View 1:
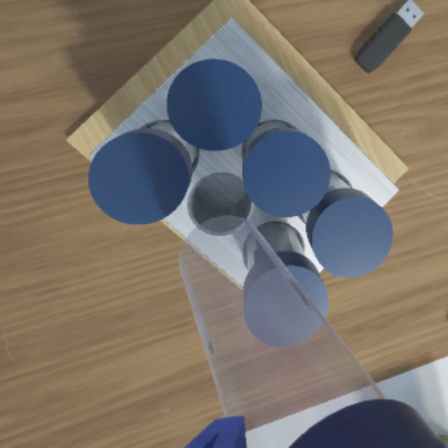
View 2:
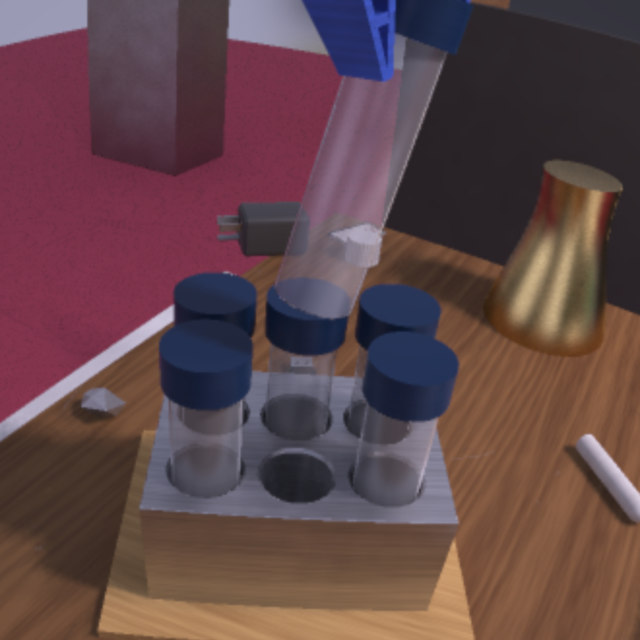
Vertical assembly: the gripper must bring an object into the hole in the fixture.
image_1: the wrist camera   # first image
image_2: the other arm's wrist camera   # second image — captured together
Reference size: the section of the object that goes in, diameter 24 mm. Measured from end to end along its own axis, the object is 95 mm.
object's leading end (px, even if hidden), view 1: [221, 253]
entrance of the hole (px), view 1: [221, 204]
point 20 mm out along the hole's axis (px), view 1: [219, 217]
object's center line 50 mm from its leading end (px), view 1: [277, 359]
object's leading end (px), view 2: [312, 300]
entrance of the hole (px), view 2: [297, 474]
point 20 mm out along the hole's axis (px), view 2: [302, 431]
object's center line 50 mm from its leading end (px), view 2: [368, 141]
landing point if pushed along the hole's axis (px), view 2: [294, 467]
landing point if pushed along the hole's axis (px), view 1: [225, 196]
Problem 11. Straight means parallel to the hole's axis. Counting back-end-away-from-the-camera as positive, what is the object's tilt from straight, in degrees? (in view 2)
7 degrees
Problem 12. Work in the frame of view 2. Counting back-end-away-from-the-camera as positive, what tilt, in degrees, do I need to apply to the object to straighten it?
-7 degrees
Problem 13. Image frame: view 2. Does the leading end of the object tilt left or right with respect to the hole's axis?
left
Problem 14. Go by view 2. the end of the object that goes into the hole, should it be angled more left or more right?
right
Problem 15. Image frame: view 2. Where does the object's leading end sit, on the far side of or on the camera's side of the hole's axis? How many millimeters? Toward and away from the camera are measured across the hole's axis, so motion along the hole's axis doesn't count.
far side, 3.5 mm
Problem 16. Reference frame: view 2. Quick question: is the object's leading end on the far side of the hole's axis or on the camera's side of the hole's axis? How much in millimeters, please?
far side, 3.5 mm
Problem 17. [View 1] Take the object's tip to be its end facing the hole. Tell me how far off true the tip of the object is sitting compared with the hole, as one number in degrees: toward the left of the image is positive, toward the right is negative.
13°
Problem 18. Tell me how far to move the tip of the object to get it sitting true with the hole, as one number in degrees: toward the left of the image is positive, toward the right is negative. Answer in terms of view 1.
-13°
